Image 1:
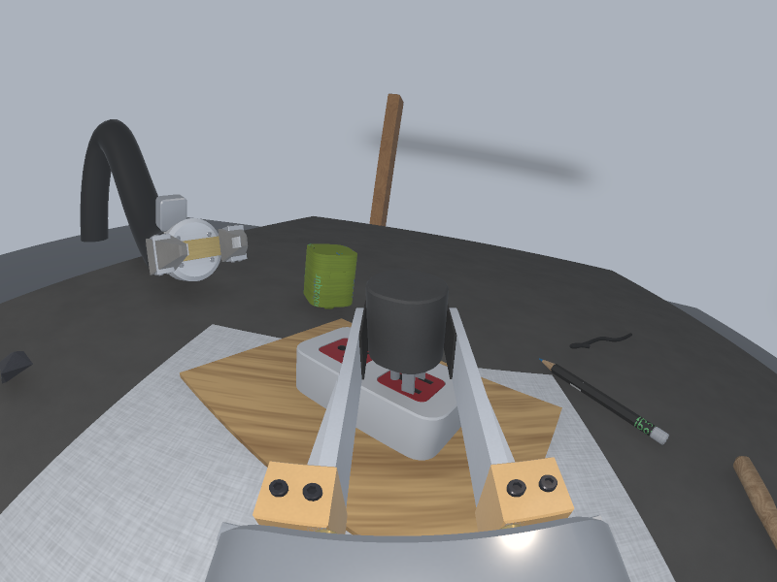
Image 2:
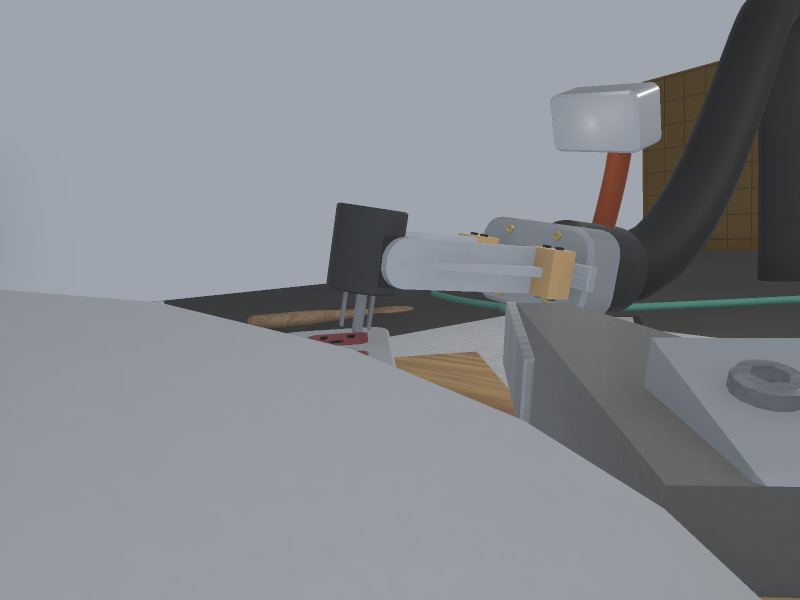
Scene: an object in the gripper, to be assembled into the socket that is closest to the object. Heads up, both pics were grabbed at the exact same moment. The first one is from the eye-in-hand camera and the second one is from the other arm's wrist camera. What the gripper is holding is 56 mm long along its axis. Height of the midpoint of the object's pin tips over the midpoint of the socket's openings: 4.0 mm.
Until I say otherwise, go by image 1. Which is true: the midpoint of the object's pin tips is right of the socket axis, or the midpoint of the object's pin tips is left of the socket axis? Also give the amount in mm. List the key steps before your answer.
Tip at [404, 381], socket at [411, 381]
Gap along the axis ≈ 4.0 mm
Pushed straight in, it lands at [403, 387]
Its miss has a component of 6.9 px left
Scale that way ≈ 1.88 px/mm
Offset = 6.9 / 1.88 = 3.7 mm
Answer: left, 3.7 mm
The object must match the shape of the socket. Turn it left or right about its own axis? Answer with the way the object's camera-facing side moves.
left
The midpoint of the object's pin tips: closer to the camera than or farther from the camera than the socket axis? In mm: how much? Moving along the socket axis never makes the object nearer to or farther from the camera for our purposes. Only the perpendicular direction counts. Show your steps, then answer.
Image 1: tip at [404, 381], socket at [411, 381]
Image 2: tip at [355, 329], socket at [336, 339]
Let g be the gap along the axis, d the offset away from image 1's camera, and s the offset to the right in image 1
s ≈ -3.7 mm
In image 1 it looks -0.9 mm out along the axis: 0.85 g + 0.52 d + 0.01 s = -0.9
In image 2 it looks 8.9 mm across the axis (right is positive): -0.92 d - 0.4 s = 8.9
Solving: g = 3.9 mm, d = -8.1 mm
Answer: closer, 8.1 mm
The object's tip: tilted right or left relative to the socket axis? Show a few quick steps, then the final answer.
Tip at [404, 381]
50 mm back along its center line: [406, 295]
If it were straight, that would be at [421, 290]
The difference has a component of 12.5 px left
At about 2.22 px/mm, that's 12.5 / 2.22 = 5.6 mm
Its rear end leans asin(5.6 / 50) = 6° that way, so its tip points right
Answer: right
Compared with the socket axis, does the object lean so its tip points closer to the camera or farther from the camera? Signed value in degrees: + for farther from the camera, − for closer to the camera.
10
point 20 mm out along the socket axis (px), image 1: [418, 349]
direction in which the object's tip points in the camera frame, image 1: [-0.01, 0.90, 0.43]
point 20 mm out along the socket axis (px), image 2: [333, 295]
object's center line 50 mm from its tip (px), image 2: [371, 220]
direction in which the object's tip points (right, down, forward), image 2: [-0.15, 0.98, 0.14]
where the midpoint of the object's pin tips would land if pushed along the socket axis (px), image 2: [356, 337]
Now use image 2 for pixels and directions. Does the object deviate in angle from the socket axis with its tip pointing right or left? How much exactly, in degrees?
left, 12 degrees
